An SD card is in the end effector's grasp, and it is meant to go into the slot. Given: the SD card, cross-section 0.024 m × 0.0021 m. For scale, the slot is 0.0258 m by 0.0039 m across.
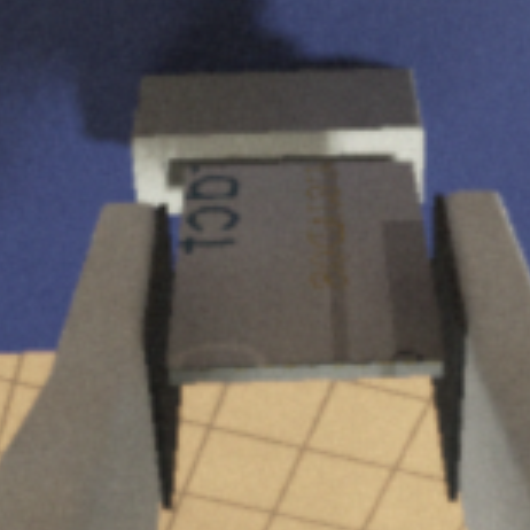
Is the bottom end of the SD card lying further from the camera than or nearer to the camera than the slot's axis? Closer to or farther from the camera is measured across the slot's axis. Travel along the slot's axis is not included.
Nearer
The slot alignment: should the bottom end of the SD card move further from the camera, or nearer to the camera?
Further
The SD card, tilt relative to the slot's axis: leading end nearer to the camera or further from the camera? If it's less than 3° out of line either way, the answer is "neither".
neither
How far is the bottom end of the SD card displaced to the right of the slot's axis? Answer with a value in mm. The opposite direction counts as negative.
2.3
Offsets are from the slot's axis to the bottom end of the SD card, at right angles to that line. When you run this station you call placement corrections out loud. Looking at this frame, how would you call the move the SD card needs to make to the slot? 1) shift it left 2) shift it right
1
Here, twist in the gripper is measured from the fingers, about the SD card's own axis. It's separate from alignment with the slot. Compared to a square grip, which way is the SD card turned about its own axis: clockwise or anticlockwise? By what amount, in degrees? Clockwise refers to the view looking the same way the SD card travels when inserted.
0°
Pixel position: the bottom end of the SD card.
(299, 171)
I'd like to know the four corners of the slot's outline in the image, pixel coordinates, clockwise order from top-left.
(163, 161), (393, 154), (393, 183), (165, 190)
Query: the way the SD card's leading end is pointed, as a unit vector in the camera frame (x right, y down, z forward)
[-0.02, -0.57, 0.82]
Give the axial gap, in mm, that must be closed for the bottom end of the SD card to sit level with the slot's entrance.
7.8 mm
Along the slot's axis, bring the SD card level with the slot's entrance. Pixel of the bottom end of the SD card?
(298, 132)
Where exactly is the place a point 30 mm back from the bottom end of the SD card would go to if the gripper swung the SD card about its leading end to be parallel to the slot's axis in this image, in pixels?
(305, 358)
